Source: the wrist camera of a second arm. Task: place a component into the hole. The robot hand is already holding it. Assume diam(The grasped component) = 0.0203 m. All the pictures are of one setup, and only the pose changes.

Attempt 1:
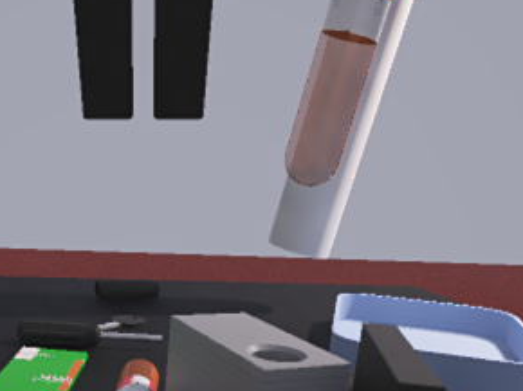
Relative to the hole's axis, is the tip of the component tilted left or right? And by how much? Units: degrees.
left, 10°
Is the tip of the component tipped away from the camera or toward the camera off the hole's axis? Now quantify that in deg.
away, 1°
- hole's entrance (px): (276, 353)

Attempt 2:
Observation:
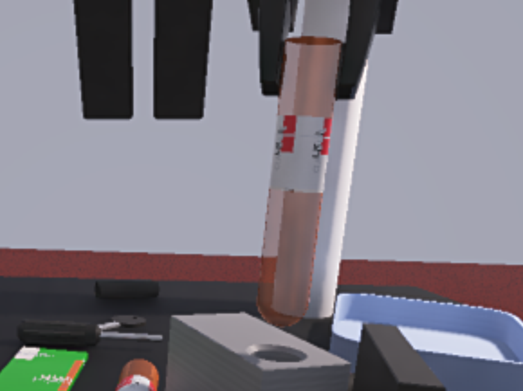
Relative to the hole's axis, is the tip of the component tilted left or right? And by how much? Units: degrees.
0°
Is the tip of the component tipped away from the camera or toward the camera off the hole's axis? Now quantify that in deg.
0°
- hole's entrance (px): (276, 353)

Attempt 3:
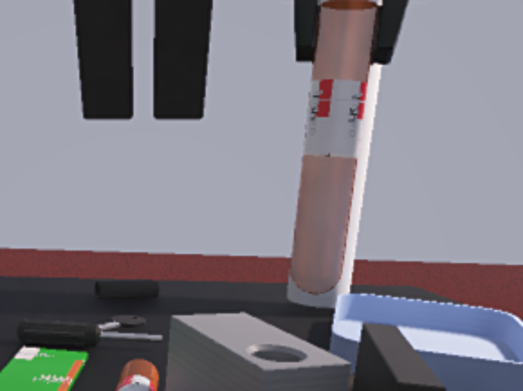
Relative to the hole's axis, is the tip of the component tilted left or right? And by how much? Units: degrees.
0°
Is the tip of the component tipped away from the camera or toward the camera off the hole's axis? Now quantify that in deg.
0°
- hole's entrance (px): (276, 353)

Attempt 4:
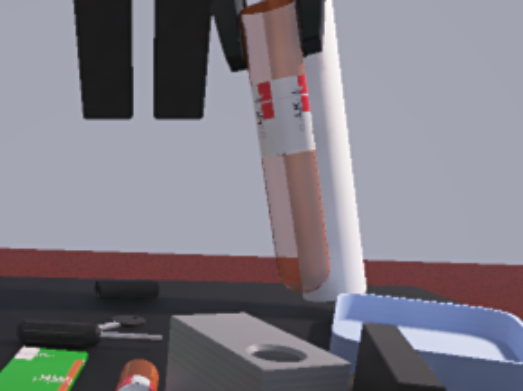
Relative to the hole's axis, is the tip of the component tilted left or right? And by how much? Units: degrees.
right, 15°
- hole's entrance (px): (276, 353)

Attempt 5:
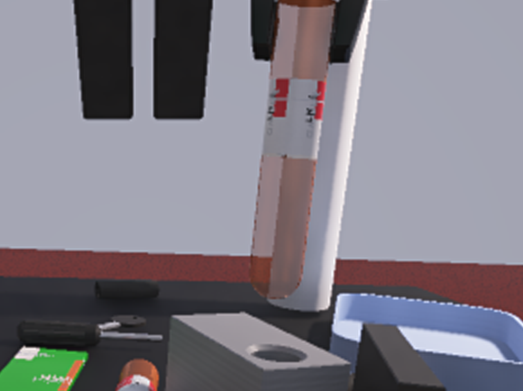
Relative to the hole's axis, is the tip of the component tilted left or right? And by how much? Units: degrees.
0°
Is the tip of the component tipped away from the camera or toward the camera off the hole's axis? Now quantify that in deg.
0°
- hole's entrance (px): (276, 353)

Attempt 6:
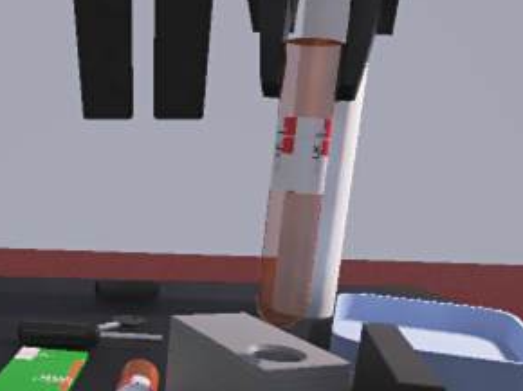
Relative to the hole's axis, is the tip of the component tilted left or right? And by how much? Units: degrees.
0°
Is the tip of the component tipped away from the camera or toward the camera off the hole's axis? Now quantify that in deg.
0°
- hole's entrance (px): (276, 353)

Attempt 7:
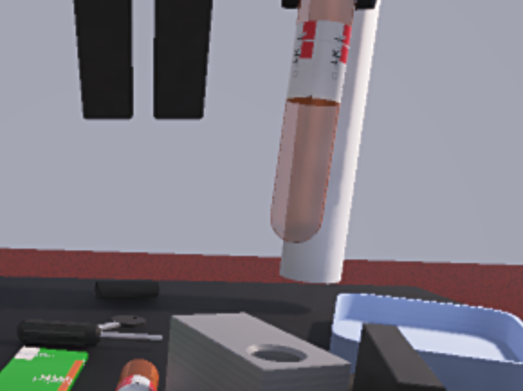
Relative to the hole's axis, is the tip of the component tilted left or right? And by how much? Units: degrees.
left, 1°
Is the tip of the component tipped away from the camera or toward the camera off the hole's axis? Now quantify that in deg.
toward, 4°
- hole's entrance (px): (276, 353)

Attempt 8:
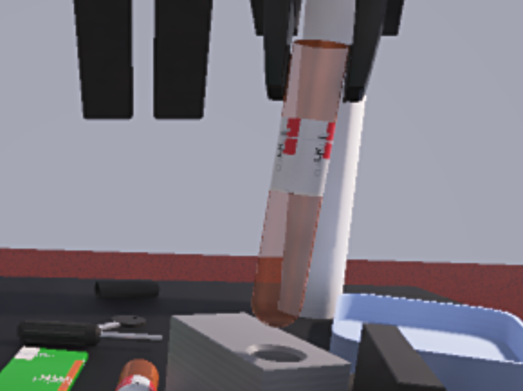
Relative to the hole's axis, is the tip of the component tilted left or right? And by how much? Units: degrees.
left, 3°
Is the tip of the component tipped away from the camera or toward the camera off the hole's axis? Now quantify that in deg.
0°
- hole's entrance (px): (276, 353)
